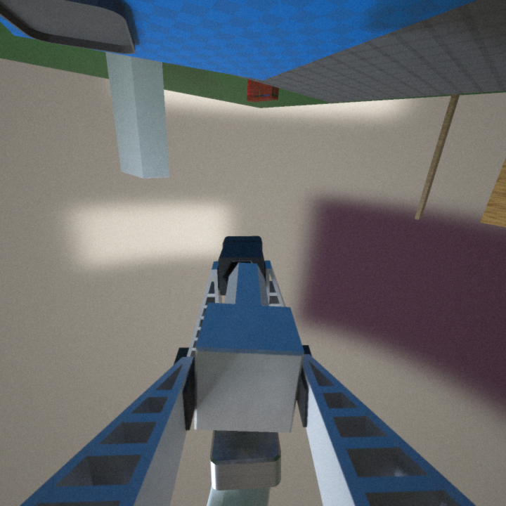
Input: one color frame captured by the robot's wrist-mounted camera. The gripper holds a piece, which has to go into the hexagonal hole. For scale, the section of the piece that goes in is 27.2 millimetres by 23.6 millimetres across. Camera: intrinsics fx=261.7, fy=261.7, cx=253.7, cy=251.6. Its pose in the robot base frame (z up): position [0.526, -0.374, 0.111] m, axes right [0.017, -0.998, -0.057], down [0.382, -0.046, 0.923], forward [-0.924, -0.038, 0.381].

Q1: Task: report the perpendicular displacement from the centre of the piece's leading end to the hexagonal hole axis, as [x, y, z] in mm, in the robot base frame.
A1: [0.3, 4.1, 2.1]

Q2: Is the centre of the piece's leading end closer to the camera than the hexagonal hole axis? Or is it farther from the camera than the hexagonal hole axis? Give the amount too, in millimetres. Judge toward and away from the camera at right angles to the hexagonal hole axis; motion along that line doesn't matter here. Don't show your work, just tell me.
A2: 2 mm closer

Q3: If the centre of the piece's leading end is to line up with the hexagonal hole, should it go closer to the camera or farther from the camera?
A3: farther

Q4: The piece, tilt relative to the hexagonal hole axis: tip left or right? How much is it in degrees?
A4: 0°

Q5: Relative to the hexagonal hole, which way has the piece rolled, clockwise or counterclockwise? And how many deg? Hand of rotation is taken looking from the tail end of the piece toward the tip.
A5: 5° clockwise

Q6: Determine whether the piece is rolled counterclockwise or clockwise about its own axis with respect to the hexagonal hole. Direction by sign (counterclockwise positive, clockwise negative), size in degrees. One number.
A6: -5

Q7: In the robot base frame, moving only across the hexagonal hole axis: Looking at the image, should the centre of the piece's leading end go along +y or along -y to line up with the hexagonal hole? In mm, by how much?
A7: 4 mm +y

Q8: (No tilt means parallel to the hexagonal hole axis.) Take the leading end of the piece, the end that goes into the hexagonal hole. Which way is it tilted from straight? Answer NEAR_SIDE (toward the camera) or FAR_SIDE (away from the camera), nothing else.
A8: NEAR_SIDE

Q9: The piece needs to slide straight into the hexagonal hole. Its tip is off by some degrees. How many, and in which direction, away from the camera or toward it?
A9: 2 degrees, toward the camera.

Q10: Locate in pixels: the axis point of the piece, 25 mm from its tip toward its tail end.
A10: x=246, y=292

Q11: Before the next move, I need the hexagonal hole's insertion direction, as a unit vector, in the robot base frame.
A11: [-0.99, 0.00, 0.12]

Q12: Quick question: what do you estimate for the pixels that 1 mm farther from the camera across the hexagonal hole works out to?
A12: 1.2

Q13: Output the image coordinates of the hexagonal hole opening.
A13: x=241, y=276

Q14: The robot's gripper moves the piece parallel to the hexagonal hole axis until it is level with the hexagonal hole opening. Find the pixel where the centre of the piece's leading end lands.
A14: x=246, y=274

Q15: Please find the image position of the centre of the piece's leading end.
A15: x=246, y=277

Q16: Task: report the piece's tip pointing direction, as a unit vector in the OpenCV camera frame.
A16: [-0.03, -0.30, 0.95]
